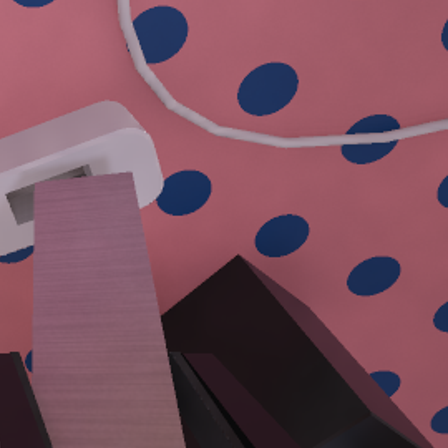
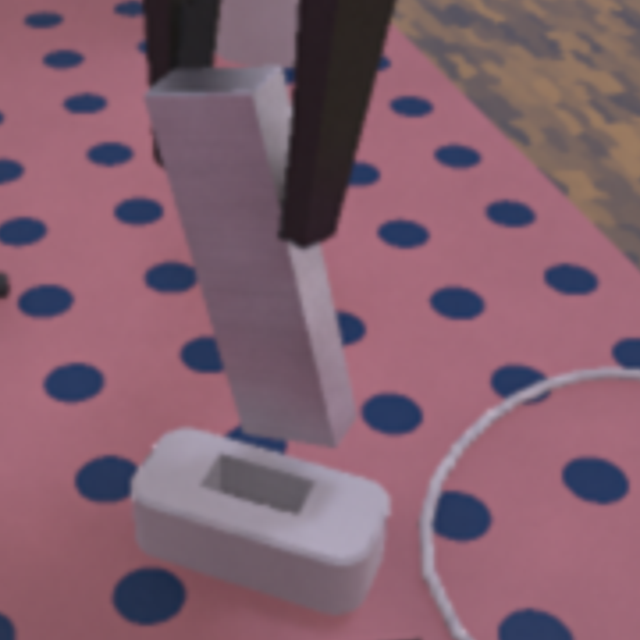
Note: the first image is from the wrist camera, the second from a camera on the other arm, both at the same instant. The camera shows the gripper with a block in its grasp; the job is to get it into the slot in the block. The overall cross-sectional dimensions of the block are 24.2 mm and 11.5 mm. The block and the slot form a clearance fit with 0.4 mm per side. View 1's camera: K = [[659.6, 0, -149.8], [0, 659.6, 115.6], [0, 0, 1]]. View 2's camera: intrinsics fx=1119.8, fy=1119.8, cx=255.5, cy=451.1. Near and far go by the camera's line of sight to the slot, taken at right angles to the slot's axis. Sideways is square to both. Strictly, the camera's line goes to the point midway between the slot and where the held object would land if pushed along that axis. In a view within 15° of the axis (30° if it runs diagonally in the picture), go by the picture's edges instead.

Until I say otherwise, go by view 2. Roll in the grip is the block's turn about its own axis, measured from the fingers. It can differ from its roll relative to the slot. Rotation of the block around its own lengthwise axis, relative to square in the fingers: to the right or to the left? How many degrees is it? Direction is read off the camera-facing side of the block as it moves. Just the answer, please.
19 degrees right
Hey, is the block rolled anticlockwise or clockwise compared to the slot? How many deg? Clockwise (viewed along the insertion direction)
6 degrees clockwise
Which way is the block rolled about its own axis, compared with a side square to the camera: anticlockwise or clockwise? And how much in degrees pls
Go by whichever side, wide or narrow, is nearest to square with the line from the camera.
36 degrees clockwise
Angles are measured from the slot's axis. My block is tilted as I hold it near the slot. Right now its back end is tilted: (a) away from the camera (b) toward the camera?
a
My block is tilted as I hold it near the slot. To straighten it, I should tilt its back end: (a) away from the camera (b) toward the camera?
b
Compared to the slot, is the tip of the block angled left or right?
Right.
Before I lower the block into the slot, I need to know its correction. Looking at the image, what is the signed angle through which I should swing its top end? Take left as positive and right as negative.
-14°
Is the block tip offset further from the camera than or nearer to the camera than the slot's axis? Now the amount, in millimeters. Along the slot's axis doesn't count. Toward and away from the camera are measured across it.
4.9 mm further
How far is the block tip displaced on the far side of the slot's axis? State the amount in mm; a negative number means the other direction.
4.9
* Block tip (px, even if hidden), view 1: (85, 193)
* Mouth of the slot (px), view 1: (52, 195)
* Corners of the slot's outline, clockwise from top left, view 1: (4, 194), (88, 163), (99, 196), (17, 225)
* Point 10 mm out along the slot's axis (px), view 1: (62, 215)
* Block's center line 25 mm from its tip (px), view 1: (91, 259)
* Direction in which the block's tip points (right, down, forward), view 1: [0.24, -0.52, 0.82]
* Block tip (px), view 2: (300, 426)
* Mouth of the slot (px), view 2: (258, 483)
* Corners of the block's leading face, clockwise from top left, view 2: (267, 406), (355, 419), (335, 448), (246, 433)
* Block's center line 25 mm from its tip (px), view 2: (277, 337)
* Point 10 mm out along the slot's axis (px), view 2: (258, 453)
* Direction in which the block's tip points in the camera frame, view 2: [0.22, 0.76, 0.61]
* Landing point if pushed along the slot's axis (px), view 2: (297, 470)
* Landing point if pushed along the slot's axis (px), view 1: (69, 165)
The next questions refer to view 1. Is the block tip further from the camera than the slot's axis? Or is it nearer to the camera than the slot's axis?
Nearer
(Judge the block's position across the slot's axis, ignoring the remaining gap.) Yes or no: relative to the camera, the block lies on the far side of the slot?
No
